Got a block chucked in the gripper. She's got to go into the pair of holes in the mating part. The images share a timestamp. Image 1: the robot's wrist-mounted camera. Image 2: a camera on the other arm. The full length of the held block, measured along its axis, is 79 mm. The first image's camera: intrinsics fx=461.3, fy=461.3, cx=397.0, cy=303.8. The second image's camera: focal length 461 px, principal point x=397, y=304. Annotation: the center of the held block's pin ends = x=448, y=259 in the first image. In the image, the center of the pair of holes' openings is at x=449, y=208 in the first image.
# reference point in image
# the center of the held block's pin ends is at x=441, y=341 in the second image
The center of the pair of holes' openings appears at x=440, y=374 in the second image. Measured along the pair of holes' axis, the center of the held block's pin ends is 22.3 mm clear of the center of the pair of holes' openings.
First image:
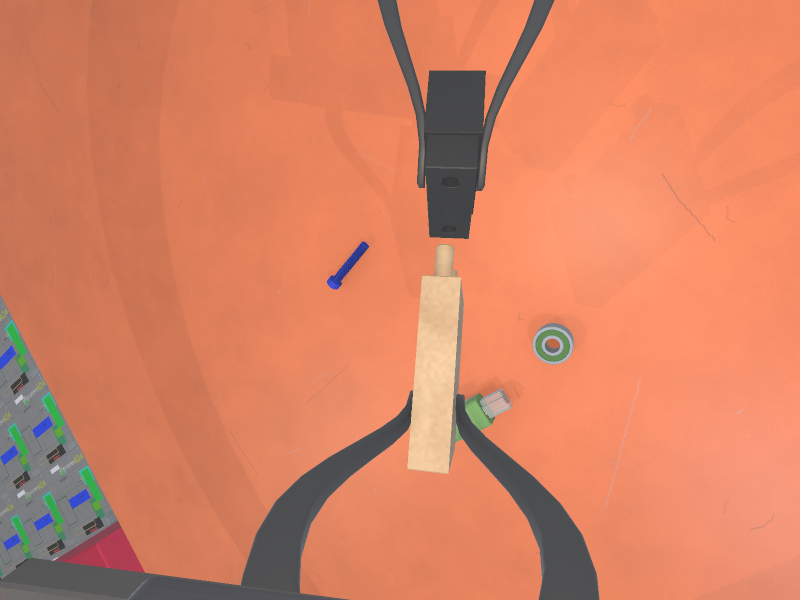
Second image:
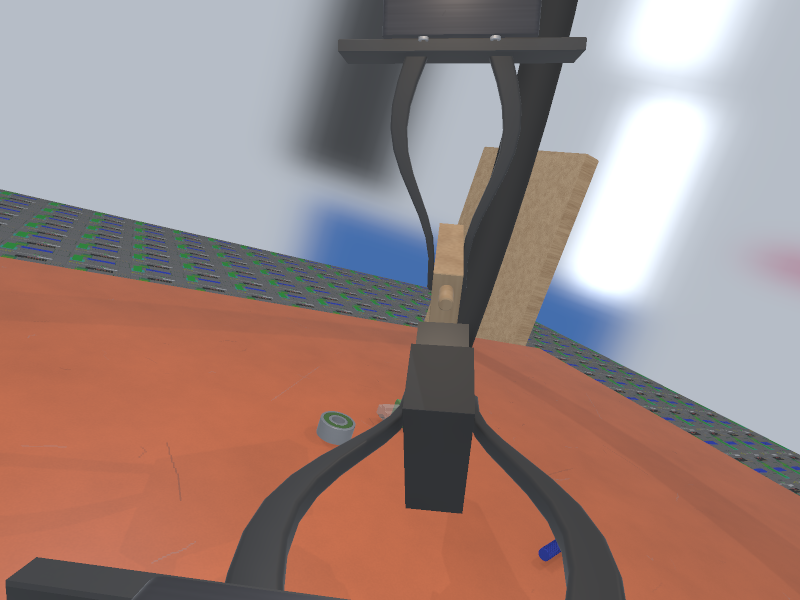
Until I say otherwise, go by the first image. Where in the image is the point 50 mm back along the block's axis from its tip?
x=439, y=383
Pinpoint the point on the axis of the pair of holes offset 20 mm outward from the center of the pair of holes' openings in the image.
x=446, y=251
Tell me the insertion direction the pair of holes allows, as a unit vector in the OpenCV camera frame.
[0.09, -0.95, 0.30]
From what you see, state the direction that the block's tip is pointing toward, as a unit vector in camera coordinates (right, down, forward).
[0.08, -0.98, 0.15]
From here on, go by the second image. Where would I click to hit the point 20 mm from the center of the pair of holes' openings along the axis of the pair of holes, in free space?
x=442, y=340
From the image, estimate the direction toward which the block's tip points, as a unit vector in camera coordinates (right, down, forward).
[-0.12, 0.49, -0.86]
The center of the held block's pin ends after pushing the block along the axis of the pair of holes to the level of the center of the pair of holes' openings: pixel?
x=439, y=378
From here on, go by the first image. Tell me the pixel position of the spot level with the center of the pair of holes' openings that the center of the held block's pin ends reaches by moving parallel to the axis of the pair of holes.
x=451, y=211
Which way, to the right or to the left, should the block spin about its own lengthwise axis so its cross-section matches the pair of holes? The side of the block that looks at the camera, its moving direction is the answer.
right
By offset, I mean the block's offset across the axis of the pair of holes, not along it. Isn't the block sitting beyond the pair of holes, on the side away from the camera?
Yes
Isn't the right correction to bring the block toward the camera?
Yes
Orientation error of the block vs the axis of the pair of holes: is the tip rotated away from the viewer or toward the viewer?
toward
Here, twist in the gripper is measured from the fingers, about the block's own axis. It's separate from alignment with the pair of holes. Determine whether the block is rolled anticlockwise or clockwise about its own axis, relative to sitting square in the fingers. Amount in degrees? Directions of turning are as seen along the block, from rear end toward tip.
anticlockwise, 3°
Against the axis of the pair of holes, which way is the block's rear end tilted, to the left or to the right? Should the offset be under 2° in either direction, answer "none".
none
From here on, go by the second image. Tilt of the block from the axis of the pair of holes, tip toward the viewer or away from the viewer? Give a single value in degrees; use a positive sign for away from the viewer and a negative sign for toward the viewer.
-9
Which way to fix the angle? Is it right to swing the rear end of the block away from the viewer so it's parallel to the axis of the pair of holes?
no
